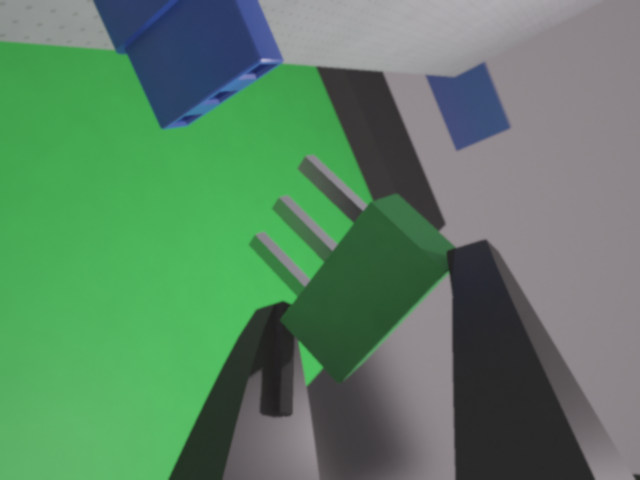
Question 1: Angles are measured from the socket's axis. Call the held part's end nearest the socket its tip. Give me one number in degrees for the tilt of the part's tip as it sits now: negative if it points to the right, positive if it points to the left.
+19.5°

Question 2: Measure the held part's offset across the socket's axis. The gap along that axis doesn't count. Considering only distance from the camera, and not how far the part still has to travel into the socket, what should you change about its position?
Move it closer to the camera

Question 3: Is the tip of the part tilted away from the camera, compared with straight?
Yes

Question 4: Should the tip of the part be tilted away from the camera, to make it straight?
No

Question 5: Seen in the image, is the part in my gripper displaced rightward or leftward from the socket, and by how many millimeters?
Rightward, 2.8 mm

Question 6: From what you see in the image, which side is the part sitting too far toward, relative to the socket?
The right
